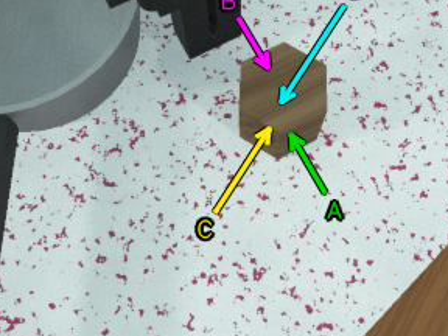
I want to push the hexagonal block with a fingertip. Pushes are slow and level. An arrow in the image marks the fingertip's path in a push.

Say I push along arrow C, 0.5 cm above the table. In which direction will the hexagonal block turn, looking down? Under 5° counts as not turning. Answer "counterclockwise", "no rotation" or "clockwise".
no rotation
